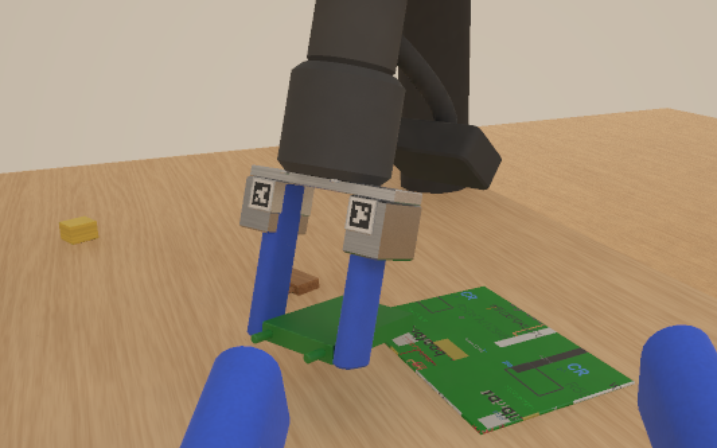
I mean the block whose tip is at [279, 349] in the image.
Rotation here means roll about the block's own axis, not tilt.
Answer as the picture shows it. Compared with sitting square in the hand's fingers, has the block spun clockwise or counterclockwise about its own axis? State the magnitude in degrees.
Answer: 0.0°
